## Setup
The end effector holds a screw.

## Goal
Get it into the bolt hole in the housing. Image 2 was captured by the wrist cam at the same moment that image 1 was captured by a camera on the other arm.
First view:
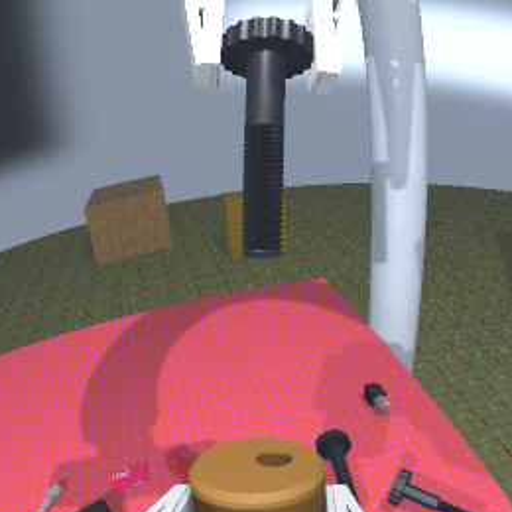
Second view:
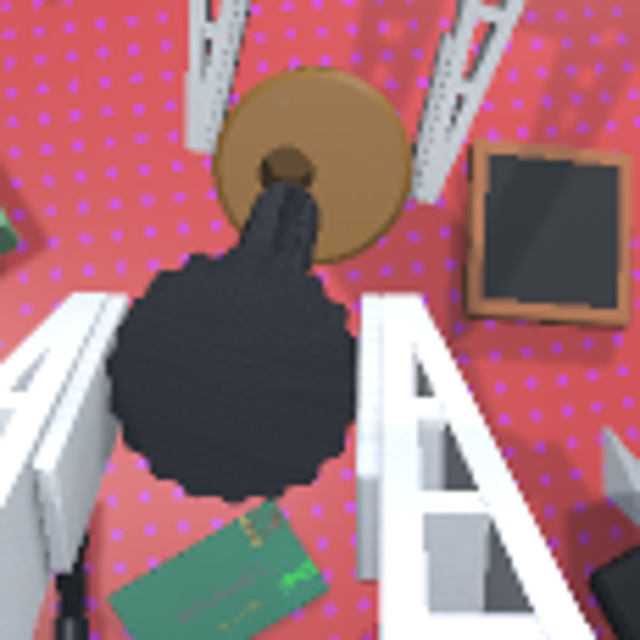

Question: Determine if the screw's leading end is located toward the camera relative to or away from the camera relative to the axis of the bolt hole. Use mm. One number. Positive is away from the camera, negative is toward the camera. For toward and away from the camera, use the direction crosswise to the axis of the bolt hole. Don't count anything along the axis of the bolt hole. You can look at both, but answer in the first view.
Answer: 0.7

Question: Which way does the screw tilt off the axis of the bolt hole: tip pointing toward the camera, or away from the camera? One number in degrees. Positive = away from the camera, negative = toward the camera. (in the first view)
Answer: -8

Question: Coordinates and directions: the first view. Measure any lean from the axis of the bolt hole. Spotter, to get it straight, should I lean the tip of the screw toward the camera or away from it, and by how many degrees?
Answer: Away from the camera, 8°

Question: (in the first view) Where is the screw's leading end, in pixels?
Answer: (261, 255)

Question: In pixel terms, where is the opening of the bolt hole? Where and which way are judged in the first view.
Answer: (274, 458)

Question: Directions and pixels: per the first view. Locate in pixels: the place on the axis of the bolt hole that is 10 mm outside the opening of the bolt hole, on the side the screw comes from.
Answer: (273, 430)

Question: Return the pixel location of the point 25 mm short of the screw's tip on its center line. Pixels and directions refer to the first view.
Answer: (263, 175)

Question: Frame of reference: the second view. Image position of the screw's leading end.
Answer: (286, 215)

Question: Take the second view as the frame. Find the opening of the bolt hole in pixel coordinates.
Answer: (286, 174)

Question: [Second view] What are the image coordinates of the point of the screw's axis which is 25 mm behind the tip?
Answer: (272, 258)

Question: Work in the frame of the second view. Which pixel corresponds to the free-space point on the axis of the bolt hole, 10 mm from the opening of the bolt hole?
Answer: (285, 178)

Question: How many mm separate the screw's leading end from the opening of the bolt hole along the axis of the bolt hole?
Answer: 64.0 mm

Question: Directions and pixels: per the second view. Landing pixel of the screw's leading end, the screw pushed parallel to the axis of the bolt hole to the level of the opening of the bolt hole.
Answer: (293, 178)

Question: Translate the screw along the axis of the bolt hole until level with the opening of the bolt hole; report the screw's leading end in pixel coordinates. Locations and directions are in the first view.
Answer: (269, 457)

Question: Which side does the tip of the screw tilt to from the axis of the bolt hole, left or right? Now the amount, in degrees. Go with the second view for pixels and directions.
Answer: 3° right
